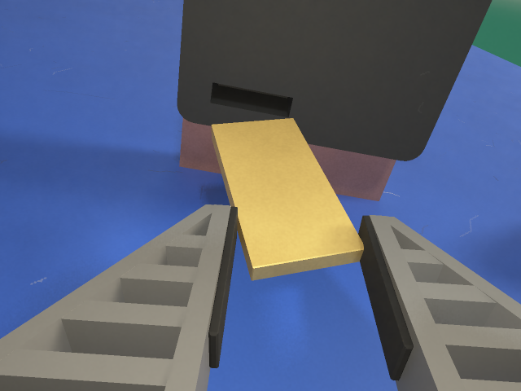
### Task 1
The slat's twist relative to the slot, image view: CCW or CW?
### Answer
CCW
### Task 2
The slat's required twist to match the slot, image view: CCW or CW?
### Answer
CW
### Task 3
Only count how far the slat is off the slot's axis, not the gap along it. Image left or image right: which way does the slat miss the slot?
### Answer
Image right
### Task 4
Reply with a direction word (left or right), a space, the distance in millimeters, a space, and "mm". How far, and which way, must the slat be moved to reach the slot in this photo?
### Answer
left 1.5 mm
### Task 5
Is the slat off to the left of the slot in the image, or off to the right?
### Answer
It's off to the right.
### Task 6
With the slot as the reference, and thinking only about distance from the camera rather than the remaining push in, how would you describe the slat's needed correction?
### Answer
Closer to the camera
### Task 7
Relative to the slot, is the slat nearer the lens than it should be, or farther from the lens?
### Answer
Farther
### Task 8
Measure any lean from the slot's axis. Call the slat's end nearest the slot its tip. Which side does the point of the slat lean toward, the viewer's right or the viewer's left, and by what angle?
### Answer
The viewer's left, 18°
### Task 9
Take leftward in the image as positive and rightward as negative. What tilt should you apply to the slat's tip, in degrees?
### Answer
-18°
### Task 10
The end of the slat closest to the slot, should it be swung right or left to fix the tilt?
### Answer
It should be swung right.
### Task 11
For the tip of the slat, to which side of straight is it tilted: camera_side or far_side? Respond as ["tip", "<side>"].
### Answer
["tip", "camera_side"]
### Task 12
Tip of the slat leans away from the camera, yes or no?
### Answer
No
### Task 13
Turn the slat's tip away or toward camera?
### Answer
away
